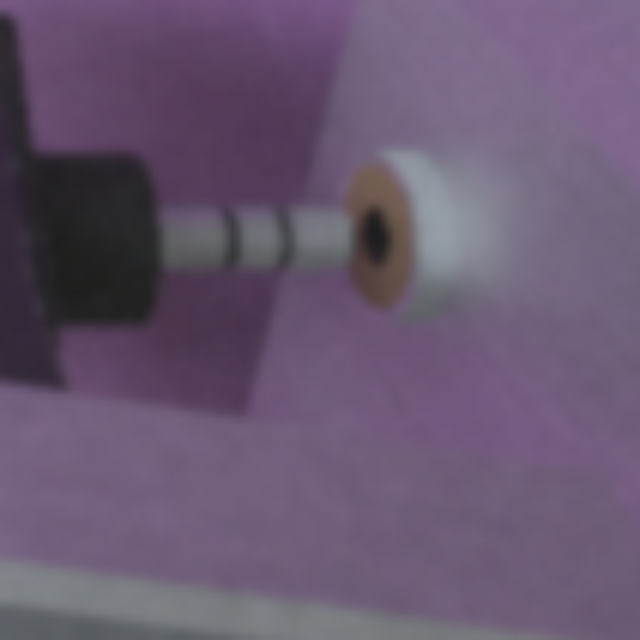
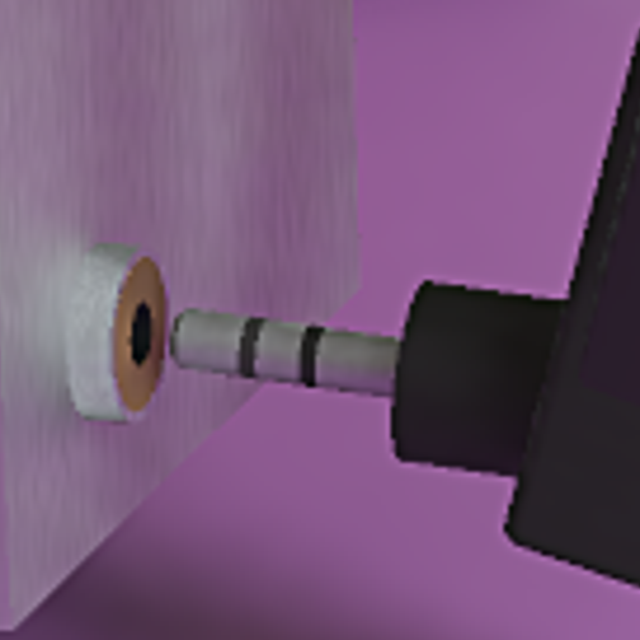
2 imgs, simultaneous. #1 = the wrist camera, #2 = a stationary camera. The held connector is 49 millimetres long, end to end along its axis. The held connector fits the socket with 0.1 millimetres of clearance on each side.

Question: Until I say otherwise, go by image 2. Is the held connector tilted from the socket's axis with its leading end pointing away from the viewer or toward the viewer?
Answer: Toward

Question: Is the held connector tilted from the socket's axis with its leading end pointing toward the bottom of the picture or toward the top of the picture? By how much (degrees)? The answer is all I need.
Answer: 4 deg up

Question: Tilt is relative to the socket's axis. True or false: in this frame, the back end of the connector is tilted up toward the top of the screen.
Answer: False

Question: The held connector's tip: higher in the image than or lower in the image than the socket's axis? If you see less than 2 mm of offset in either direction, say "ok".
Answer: ok

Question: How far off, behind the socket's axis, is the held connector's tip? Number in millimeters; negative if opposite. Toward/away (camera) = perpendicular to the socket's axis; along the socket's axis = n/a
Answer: 0.1

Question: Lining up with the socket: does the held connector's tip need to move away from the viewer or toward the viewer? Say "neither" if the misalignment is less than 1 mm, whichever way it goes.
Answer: neither

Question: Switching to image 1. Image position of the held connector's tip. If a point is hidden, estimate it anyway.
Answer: (347, 237)

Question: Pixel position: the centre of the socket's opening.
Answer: (376, 236)

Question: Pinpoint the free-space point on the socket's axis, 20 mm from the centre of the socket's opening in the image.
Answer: (85, 240)

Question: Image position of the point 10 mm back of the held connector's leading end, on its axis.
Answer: (196, 238)

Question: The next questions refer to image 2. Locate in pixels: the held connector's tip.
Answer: (175, 336)

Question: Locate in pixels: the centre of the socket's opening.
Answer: (140, 334)

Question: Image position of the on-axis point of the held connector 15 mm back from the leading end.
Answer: (430, 373)

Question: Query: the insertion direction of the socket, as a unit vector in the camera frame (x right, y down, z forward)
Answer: [-0.94, -0.08, 0.34]

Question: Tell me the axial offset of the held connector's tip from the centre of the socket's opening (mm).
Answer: 2.1

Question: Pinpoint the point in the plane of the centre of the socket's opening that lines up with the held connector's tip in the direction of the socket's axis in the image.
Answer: (141, 334)

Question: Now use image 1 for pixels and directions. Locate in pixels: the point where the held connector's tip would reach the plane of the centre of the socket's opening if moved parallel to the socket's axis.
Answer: (376, 237)

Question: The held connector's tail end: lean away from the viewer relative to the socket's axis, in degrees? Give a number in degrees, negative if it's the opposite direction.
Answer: 6

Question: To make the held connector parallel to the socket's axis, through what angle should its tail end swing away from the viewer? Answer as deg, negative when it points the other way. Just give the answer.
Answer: -6
